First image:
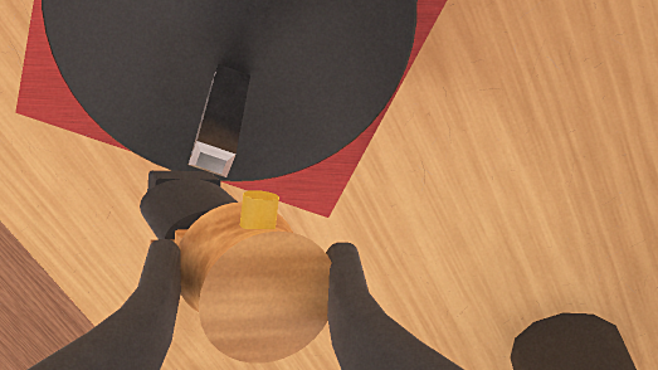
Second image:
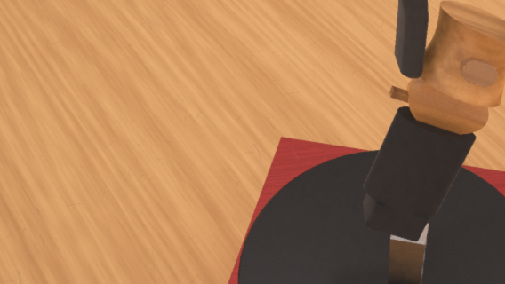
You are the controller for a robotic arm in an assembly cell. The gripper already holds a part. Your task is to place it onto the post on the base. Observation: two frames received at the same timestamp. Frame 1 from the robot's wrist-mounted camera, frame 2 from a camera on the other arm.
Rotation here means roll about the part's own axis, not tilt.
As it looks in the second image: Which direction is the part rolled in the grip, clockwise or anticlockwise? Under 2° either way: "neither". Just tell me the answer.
clockwise
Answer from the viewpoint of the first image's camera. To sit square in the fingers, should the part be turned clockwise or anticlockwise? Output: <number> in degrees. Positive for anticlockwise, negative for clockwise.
6
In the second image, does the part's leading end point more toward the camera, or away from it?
away
